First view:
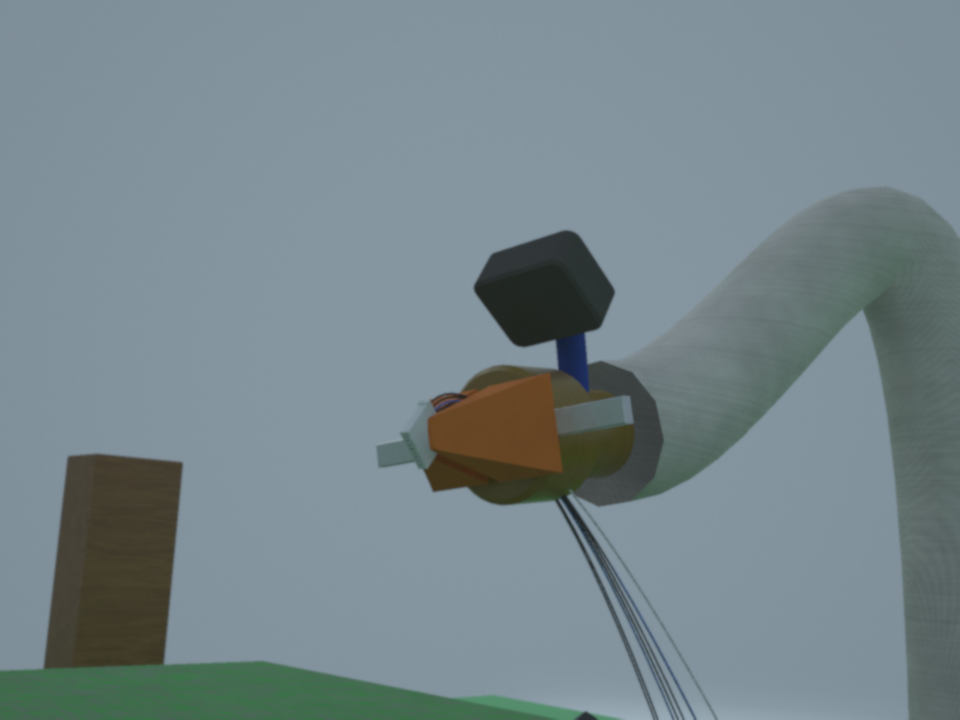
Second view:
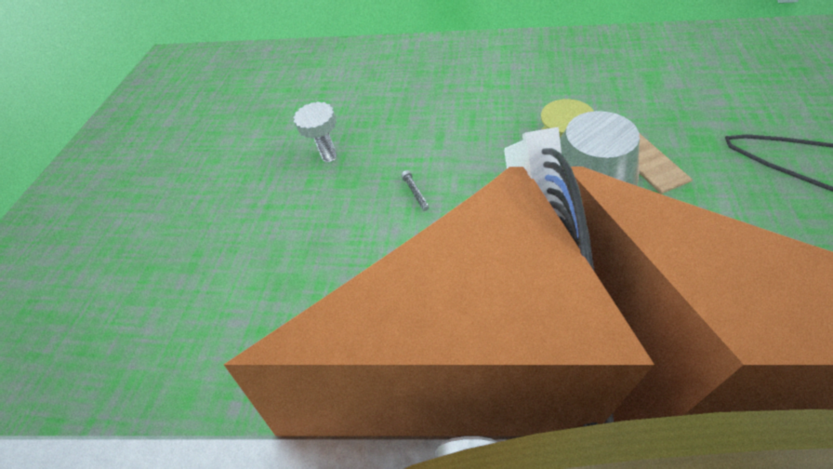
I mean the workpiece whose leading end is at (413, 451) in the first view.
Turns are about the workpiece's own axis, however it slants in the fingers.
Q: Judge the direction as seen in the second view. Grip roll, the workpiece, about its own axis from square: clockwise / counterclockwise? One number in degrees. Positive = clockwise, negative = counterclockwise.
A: -9
